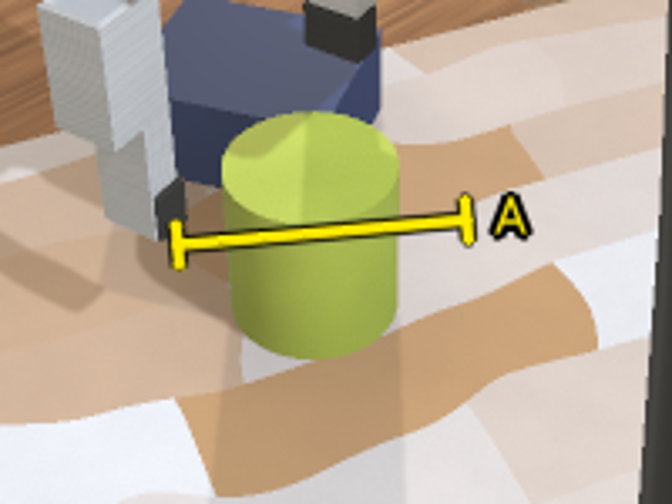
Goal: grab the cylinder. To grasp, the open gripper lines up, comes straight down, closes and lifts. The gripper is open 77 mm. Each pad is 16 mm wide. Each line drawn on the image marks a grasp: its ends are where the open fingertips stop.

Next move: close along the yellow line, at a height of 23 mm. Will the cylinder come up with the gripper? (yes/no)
yes
